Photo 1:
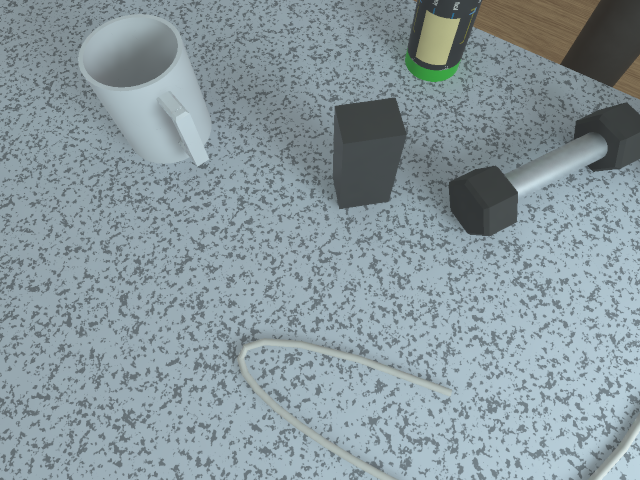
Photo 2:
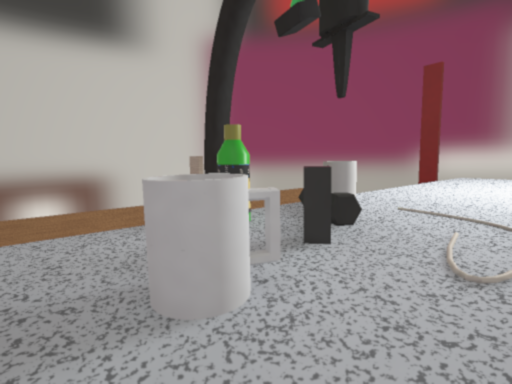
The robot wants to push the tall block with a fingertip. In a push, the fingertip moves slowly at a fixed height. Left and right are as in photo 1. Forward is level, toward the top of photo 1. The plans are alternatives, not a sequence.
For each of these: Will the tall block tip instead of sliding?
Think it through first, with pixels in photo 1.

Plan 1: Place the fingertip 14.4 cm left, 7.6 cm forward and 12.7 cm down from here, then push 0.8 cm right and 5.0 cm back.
Center of mass: [364, 158]
Path: [351, 80] to [365, 132]
The push is 7.3 cm up, and the edge of the base is 1.6 cm past the center of mass.
Tipping takes table friction over about 0.2, and most tables have more.
Answer: Yes.

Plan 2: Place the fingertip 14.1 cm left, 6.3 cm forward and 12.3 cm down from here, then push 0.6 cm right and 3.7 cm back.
Center of mass: [364, 158]
Path: [356, 89] to [367, 130]
The push is 7.7 cm up, and the edge of the base is 1.6 cm past the center of mass.
Tipping takes table friction over about 0.2, and most tables have more.
Answer: Yes.
